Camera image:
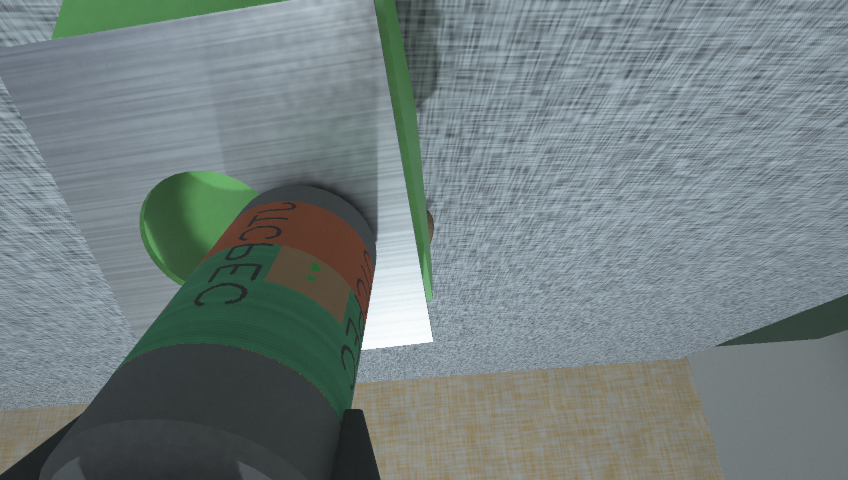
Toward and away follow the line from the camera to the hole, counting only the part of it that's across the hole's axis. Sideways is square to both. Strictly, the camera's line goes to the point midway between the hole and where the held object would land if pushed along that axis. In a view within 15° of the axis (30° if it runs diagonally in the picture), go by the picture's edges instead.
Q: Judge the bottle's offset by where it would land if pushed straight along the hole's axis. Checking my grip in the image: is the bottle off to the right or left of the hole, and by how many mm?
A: Right, 24.5 mm
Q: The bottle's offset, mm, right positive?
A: 24.5 mm
